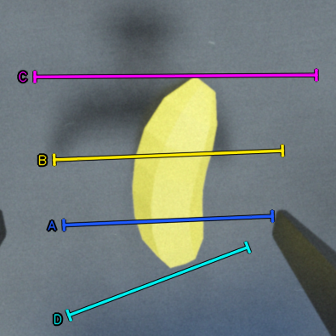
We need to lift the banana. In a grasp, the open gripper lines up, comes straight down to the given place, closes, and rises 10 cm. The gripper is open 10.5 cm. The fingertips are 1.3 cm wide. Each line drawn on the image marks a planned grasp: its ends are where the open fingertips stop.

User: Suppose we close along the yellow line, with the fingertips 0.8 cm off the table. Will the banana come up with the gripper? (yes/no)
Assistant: yes
